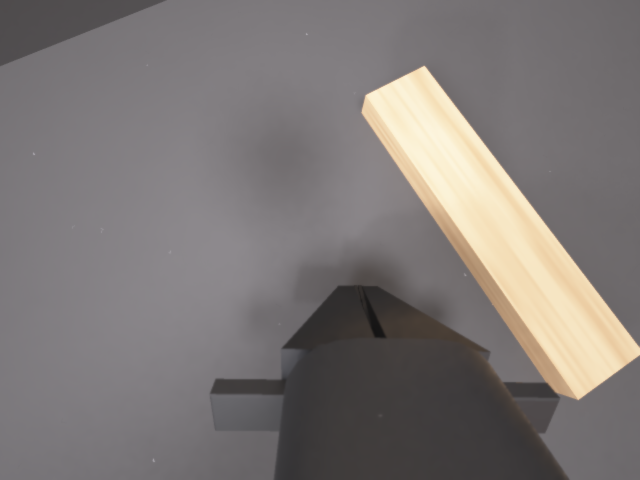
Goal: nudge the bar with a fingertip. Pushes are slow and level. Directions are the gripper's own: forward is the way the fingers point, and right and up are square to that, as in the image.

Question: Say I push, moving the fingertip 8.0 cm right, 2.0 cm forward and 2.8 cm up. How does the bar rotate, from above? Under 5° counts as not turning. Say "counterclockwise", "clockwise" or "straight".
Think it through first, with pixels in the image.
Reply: The push goes from (357, 292) to (521, 222).
In the image, it goes mostly right.
The center of mass is at (483, 216).
The push's line passes below the center of mass.
Pushing right, below the center of mass, turns it counterclockwise.
Answer: counterclockwise
